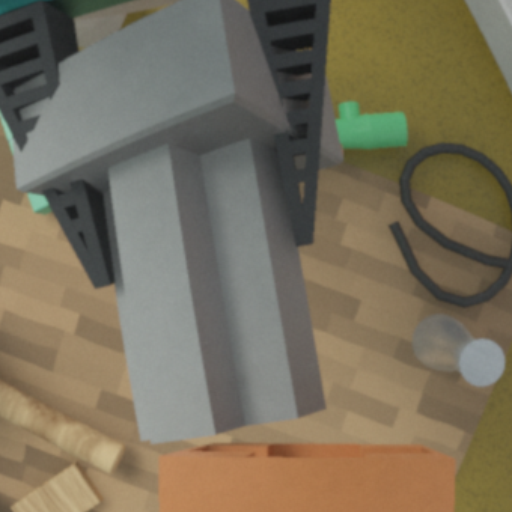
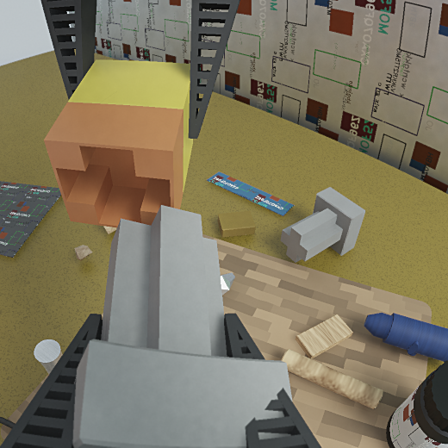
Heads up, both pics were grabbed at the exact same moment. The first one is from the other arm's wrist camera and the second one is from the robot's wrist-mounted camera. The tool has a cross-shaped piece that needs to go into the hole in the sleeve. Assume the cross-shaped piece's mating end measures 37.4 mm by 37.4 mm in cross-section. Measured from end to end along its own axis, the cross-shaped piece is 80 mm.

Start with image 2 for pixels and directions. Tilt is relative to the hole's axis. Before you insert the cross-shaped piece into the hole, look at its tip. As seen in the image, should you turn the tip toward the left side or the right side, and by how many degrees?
The right side, 8.7 degrees
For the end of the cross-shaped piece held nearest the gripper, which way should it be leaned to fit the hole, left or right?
left
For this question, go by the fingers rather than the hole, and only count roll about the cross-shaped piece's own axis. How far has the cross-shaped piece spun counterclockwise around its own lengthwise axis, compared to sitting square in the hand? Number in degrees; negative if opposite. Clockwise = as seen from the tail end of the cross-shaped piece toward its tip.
-20.2
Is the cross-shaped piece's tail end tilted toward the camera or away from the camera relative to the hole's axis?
Toward
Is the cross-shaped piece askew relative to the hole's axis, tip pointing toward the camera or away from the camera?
Away
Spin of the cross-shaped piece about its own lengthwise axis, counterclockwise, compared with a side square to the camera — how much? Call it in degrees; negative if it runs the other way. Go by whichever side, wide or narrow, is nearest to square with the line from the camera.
-18.7
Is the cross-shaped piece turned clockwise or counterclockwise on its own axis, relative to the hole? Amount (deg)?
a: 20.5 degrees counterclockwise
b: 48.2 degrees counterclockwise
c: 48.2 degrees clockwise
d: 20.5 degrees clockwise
d
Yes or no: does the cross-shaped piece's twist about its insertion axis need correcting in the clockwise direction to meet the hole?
No
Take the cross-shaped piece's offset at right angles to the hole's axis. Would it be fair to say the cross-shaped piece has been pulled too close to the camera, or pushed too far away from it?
pushed
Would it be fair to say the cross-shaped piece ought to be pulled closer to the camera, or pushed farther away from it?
pulled
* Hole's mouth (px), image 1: [312, 449]
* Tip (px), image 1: [231, 425]
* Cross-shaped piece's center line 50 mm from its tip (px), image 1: [193, 194]
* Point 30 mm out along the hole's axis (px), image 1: [313, 279]
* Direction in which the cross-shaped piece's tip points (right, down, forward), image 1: [0.17, 0.98, 0.07]
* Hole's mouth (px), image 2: [113, 191]
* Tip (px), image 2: [163, 241]
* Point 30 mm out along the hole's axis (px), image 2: [88, 263]
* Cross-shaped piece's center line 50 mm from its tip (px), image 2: [162, 367]
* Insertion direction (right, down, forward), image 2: [0.17, -0.72, 0.67]
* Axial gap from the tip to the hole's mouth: 3.6 mm
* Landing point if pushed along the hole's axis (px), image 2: [165, 234]
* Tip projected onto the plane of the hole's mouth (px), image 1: [231, 442]
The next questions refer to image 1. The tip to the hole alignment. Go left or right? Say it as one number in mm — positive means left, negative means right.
-15.3
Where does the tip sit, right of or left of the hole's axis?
Left
